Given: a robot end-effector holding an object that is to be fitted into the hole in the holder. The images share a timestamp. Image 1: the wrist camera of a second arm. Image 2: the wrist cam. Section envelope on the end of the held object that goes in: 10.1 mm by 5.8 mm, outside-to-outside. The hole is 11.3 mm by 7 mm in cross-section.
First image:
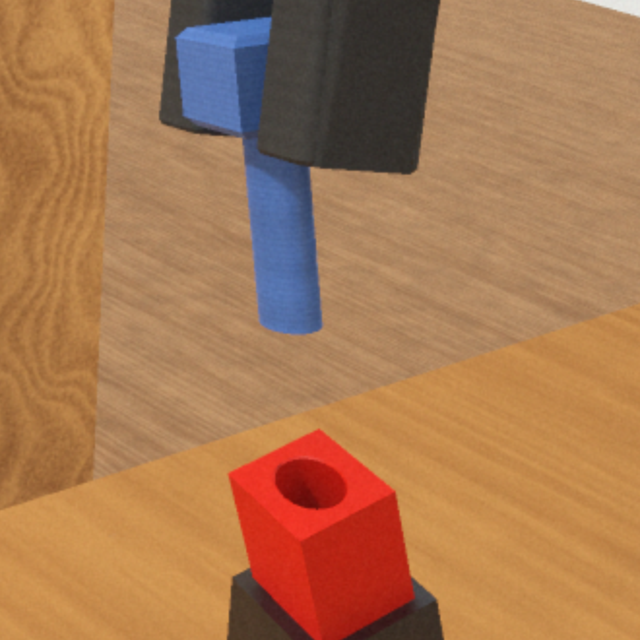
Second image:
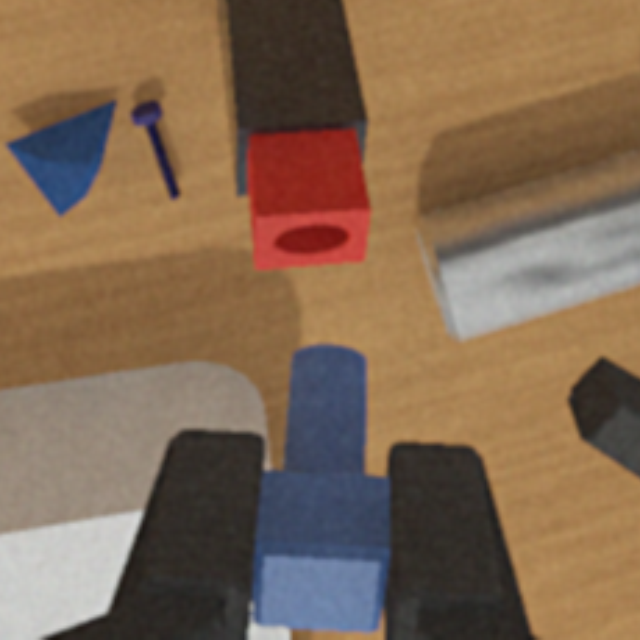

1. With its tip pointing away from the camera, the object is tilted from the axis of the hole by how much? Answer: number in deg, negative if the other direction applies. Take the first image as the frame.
-14

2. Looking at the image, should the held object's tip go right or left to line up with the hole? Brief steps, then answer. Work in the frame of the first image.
Tip at [290, 322], hole at [310, 482]
Gap along the axis ≈ 20.9 mm
Pushed straight in, it lands at [321, 475]
Its miss has a component of 13.0 px right
Scale that way ≈ 8.7 px/mm
Offset = 13.0 / 8.7 = 1.5 mm
Answer: left

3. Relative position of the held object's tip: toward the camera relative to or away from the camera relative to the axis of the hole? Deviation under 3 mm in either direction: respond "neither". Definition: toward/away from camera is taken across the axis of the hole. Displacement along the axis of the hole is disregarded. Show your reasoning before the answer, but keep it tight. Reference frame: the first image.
The first image: tip at [290, 322], hole at [310, 482]
The second image: tip at [329, 359], hole at [312, 240]
Let g be the gap along the axis, d the offset away from the first image's camera, and s the offset to the right in the first image
s ≈ 1.5 mm
In the first image it looks 17.4 mm out along the axis: 0.81 g + 0.59 d = 17.4
In the second image it looks 15.7 mm out along the axis: 0.8 g - 0.31 d - 0.51 s = 15.7
Solving: g = 20.9 mm, d = 0.8 mm
Answer: neither

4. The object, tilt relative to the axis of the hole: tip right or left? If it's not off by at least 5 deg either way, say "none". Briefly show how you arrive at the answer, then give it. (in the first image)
Tip at [290, 322]
30 mm back along its center line: [266, 49]
If it were straight, that would be at [238, 70]
The difference has a component of 32.8 px right
At about 9.77 px/mm, that's 32.8 / 9.77 = 3.4 mm
Its back end leans asin(3.4 / 30) = 7° that way, so its tip points left
Answer: left

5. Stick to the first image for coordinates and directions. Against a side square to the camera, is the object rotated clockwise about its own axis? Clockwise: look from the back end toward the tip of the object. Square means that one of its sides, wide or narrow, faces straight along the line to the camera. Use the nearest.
no
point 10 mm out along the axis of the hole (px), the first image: [295, 411]
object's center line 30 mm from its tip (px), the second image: [319, 572]
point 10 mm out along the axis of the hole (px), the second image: [320, 297]
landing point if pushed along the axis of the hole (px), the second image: [311, 233]
